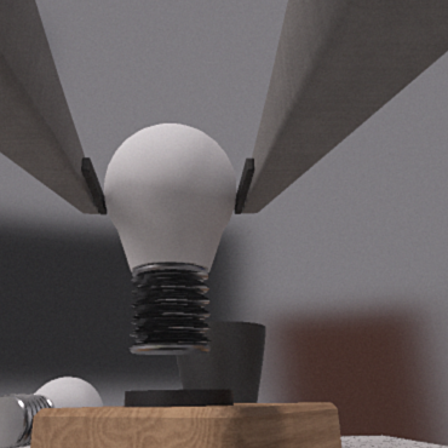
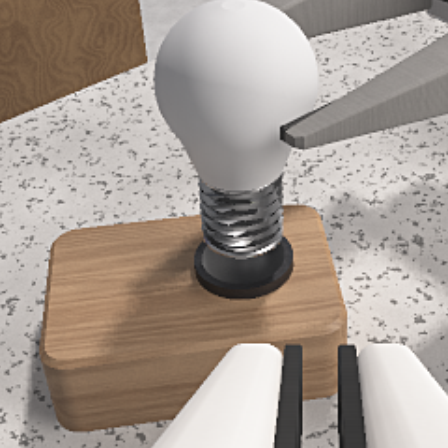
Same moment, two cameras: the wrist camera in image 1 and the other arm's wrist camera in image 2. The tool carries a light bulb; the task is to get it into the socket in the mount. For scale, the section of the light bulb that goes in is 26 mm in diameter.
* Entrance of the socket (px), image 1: (179,390)
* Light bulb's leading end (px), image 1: (170,352)
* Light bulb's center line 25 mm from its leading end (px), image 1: (170,274)
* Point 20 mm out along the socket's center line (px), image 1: (179,323)
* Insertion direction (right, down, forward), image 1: [0.01, 0.93, -0.36]
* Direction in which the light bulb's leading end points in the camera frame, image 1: [0.01, 0.95, -0.32]
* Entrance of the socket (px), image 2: (243,255)
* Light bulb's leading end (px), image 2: (242,235)
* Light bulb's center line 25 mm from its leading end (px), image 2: (240,169)
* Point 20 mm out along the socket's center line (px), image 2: (239,207)
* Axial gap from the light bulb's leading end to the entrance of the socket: 11.2 mm
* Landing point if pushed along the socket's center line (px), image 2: (245,261)
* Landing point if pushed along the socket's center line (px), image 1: (170,390)
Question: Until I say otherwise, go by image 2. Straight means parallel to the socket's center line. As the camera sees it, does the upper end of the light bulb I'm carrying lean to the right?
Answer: Yes
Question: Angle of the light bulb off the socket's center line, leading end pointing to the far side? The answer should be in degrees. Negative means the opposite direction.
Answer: -1
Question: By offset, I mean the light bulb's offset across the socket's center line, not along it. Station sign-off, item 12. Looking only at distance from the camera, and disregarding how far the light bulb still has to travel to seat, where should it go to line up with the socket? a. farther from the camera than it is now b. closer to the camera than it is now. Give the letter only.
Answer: a
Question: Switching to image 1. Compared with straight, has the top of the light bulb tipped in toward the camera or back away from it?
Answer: It has tipped 2 degrees in toward the camera.
